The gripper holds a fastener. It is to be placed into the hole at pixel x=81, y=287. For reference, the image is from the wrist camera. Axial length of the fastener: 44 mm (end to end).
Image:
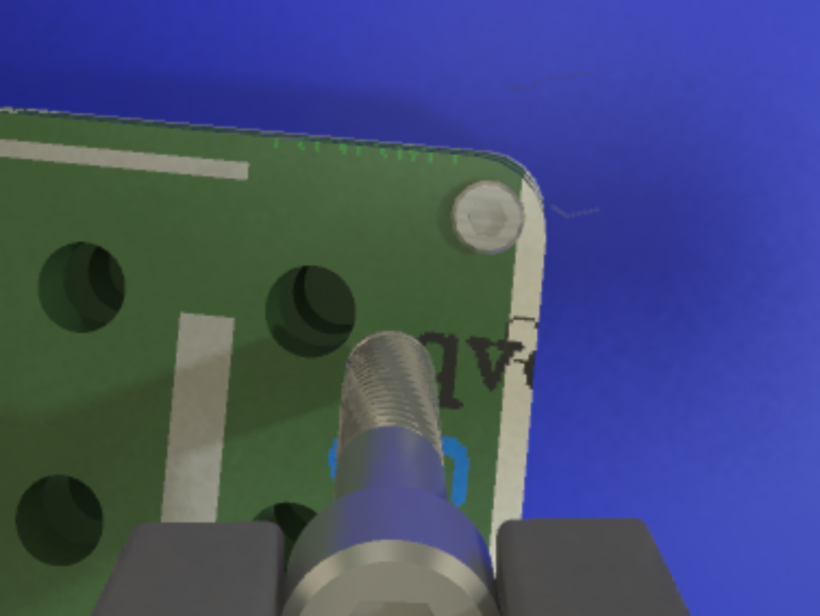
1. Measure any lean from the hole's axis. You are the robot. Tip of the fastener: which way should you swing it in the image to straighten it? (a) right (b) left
a

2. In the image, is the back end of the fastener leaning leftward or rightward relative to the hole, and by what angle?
Rightward, 6.6°

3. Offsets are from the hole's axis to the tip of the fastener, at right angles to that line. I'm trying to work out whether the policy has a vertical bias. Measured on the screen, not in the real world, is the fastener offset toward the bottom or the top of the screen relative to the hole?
Bottom

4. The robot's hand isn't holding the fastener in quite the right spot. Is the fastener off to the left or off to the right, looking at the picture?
It's off to the right.

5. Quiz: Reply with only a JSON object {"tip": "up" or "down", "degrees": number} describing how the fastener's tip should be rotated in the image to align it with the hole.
{"tip": "down", "degrees": 9.1}

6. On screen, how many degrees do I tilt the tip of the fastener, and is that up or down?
9.1°, down

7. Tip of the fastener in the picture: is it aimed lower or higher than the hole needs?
higher
